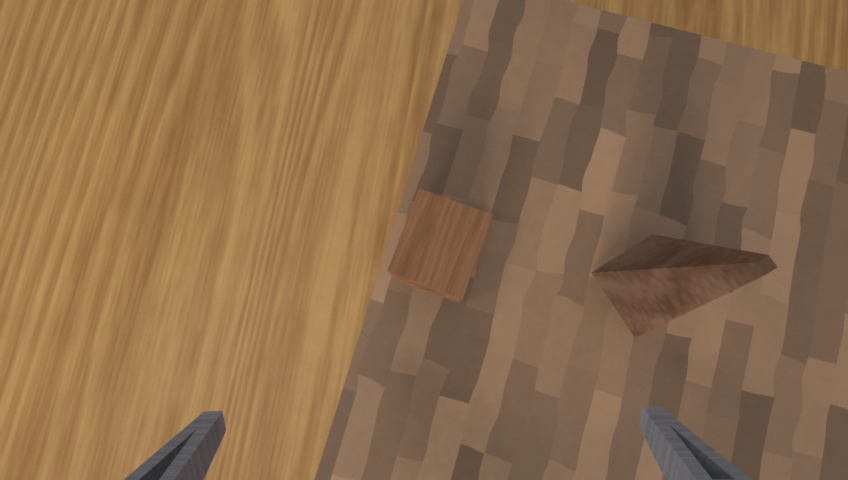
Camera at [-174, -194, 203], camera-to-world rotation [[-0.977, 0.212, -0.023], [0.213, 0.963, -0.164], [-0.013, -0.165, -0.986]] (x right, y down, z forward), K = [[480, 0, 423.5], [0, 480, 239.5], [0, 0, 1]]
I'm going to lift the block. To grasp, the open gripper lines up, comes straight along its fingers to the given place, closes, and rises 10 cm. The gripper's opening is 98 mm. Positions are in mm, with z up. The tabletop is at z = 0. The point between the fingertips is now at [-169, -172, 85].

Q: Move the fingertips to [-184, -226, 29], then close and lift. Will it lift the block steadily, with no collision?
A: Yes

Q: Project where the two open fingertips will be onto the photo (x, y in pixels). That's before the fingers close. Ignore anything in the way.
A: [307, 232] and [573, 228]

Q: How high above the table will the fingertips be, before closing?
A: 29 mm
